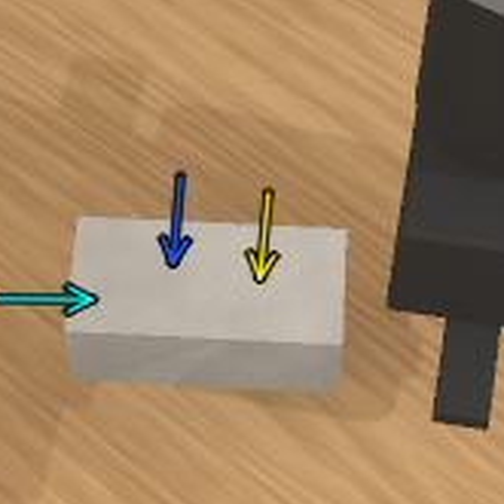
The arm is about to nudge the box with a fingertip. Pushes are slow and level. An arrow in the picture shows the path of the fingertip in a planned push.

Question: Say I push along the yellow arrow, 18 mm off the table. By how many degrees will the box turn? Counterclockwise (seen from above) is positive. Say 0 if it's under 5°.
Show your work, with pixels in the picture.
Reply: The push goes from [268, 192] to [260, 278].
In the picture, it goes mostly down.
The center of mass is at [208, 305].
The push's line passes right of the center of mass.
Pushing down, right of the center of mass, turns it clockwise.
Answer: -20
